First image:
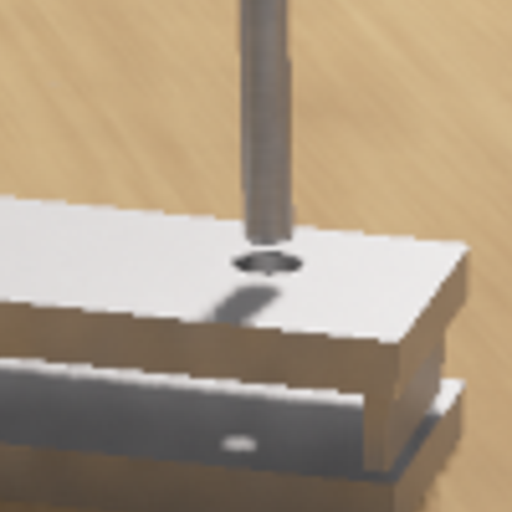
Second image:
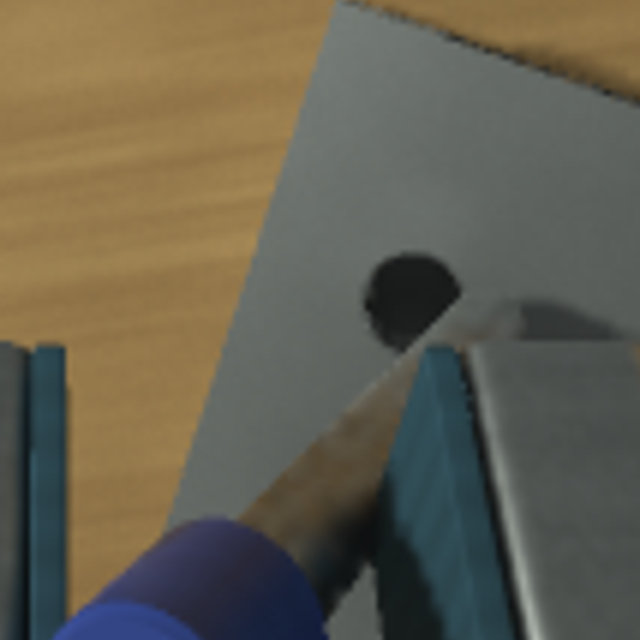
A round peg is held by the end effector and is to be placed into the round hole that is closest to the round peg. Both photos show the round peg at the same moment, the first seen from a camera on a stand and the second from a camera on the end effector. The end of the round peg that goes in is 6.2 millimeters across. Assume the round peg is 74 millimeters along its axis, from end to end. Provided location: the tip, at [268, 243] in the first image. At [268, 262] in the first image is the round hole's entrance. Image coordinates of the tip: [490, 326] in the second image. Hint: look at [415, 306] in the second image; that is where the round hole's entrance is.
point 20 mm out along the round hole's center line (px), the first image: [270, 112]
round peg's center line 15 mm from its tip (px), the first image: [266, 123]
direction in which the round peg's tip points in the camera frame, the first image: [0.00, 1.00, 0.07]
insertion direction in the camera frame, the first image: [-0.08, 0.94, 0.32]
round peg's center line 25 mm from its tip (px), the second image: [419, 408]
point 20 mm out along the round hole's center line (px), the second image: [426, 365]
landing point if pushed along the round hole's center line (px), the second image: [485, 314]
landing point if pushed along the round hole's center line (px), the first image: [267, 278]
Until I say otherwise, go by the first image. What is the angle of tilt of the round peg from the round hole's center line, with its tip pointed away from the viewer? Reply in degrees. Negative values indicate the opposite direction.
-15
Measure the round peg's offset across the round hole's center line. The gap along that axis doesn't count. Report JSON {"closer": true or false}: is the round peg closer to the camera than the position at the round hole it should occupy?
{"closer": true}
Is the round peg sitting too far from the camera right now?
No
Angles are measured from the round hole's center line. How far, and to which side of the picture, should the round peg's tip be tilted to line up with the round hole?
2° to the left
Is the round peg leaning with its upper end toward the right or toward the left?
Its upper end is leaning toward the left.
